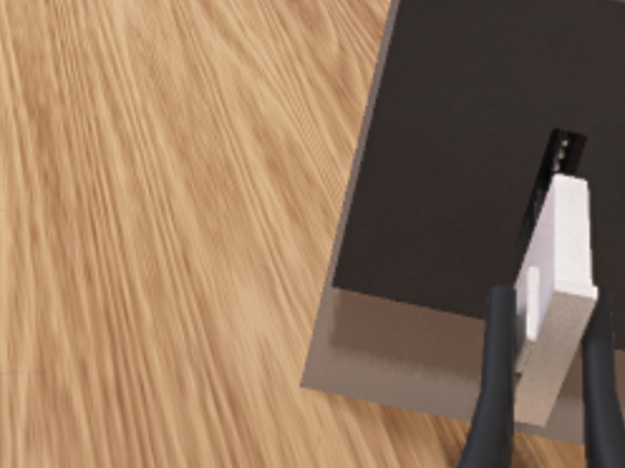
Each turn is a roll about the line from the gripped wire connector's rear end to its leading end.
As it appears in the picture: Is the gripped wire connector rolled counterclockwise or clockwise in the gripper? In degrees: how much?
16 deg clockwise
